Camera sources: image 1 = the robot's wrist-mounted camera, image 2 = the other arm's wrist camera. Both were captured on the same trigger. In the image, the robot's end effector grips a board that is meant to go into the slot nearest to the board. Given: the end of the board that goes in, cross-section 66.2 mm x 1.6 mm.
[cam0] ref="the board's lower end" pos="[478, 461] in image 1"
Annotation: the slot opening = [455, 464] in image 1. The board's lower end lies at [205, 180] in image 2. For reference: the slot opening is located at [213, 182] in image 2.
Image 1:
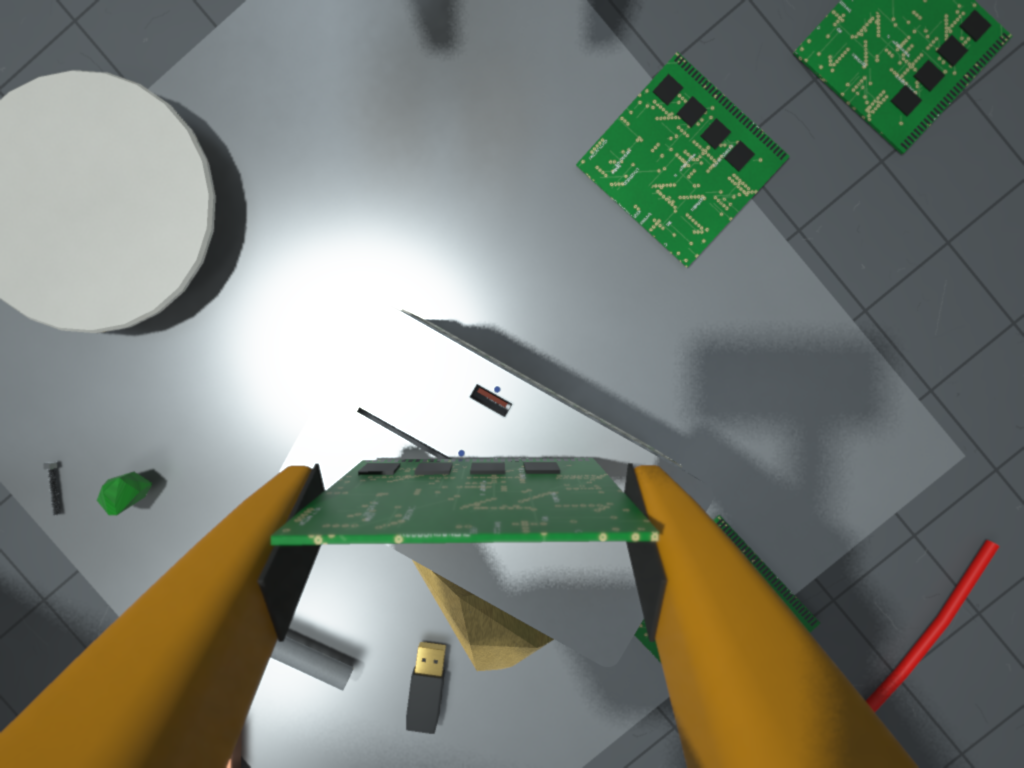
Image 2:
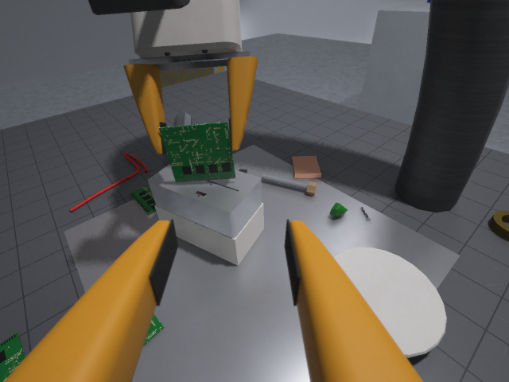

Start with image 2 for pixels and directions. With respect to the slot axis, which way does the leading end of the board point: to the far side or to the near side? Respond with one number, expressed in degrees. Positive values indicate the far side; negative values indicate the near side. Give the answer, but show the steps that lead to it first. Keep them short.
If it were straight, the board would be seen about 55° from end-on
It's seen about 57° from end-on
Its rear end leans 57 - 55 = 2° to the far side, so its leading end points to the near side
Final answer: -2
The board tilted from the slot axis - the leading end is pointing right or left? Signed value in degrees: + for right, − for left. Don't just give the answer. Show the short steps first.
Leading end at [205, 180]
50 mm back along its center line: [196, 138]
If it were straight, that would be at [198, 139]
The difference has a component of 1.9 px left
At about 1.03 px/mm, that's 1.9 / 1.03 = 1.8 mm
Its rear end leans asin(1.8 / 50) = 2° that way, so its leading end points right
Final answer: 2
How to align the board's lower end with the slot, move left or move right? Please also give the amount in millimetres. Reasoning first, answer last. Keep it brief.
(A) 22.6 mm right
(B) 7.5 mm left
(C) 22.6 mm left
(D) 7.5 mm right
Leading end at [205, 180], slot at [213, 182]
Gap along the axis ≈ 4.7 mm
Pushed straight in, it lands at [206, 183]
Its miss has a component of 6.9 px left
Scale that way ≈ 0.92 px/mm
Offset = 6.9 / 0.92 = 7.5 mm
Final answer: D
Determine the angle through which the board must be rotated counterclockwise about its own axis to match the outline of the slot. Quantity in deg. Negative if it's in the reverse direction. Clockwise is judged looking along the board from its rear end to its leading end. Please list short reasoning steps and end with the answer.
Across its leading end, its midline runs from [177, 182] to [234, 178]
Matched to the slot, that would run from [183, 174] to [229, 187]
So it's rolled about 29° counterclockwise
Final answer: -29
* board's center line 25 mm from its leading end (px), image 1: [475, 482]
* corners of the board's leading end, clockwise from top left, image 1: [367, 459], [588, 458], [588, 463], [367, 464]
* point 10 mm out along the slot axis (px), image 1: [451, 470]
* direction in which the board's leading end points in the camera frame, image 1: [-0.03, -0.06, 1.00]
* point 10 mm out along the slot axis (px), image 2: [211, 175]
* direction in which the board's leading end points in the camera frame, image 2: [0.10, 0.81, 0.57]
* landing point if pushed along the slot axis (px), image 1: [479, 458]
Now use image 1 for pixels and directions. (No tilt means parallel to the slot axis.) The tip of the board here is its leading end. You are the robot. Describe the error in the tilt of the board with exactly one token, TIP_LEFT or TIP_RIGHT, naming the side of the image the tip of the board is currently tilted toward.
TIP_LEFT
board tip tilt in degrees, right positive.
-2
